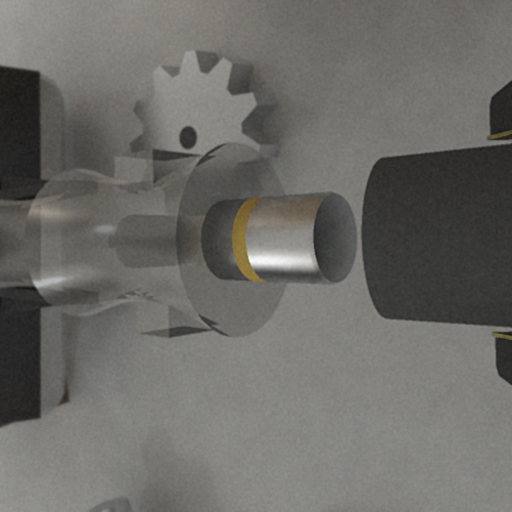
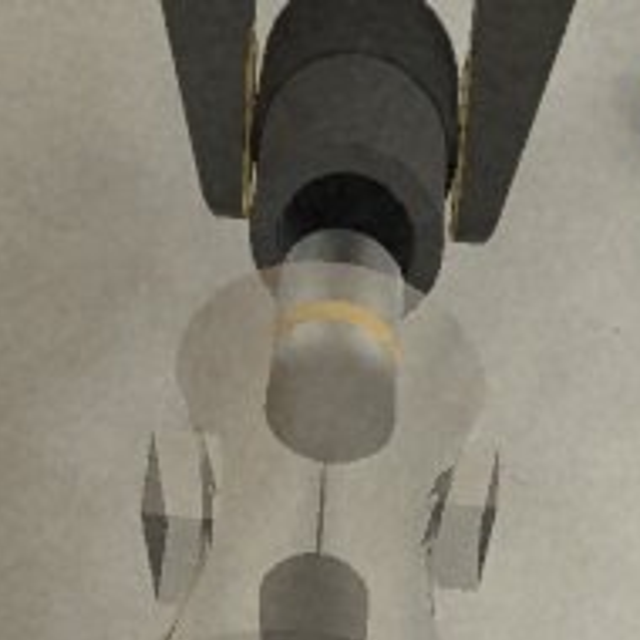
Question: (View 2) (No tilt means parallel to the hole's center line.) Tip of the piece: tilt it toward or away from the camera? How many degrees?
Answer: Away, 7°
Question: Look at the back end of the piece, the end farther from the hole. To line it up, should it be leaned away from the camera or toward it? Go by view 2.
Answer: Toward it
